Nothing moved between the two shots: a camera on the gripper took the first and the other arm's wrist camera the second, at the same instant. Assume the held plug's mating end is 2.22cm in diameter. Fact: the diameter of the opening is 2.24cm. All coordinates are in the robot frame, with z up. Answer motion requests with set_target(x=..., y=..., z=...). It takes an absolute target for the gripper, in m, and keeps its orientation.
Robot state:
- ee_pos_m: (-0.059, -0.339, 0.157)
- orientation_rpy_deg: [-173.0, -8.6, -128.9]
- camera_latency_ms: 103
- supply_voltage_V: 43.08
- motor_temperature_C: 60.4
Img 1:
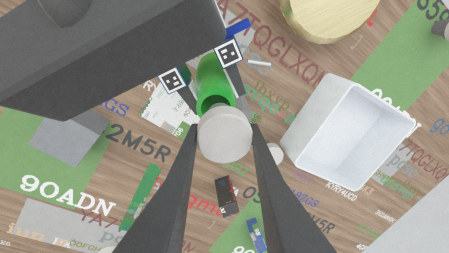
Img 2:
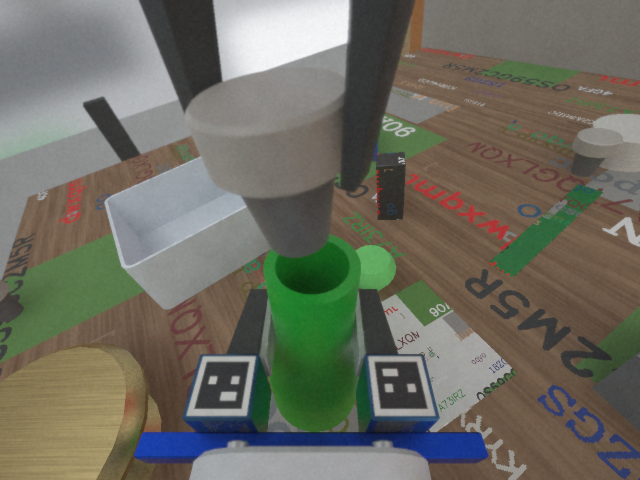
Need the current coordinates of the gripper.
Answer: (-0.059, -0.339, 0.157)
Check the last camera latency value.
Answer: 103 ms
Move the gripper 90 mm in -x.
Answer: set_target(x=-0.149, y=-0.339, z=0.157)
